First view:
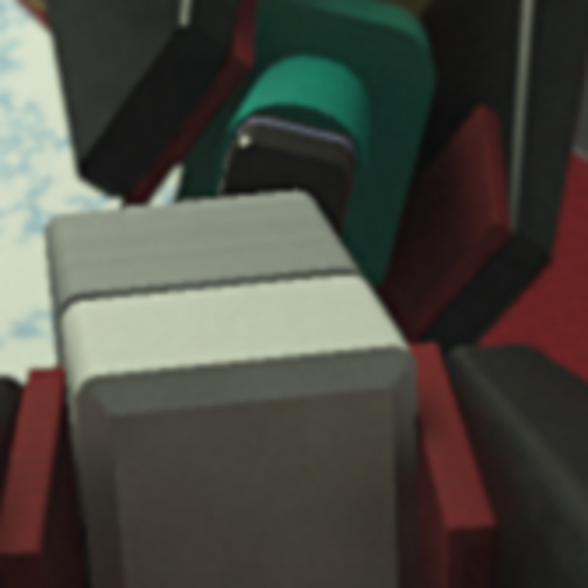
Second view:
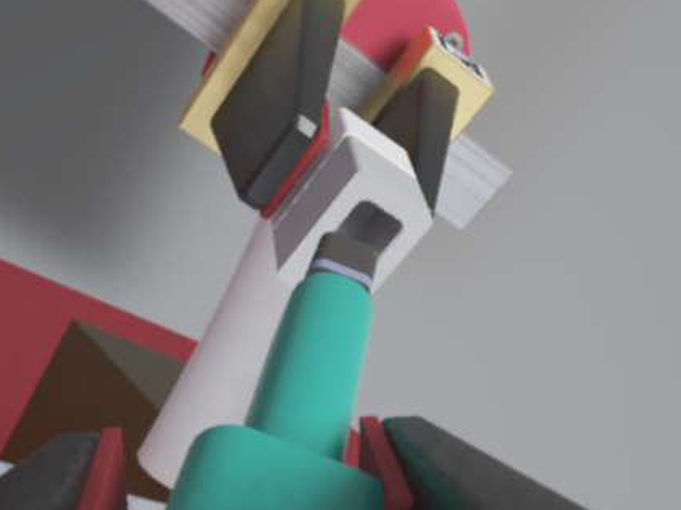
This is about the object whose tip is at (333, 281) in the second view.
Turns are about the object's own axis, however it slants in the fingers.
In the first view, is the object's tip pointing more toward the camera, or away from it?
toward
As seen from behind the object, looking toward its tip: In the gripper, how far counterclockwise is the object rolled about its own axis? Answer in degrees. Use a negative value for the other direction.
-20
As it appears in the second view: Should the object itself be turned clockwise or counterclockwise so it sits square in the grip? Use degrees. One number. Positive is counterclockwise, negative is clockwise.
+20
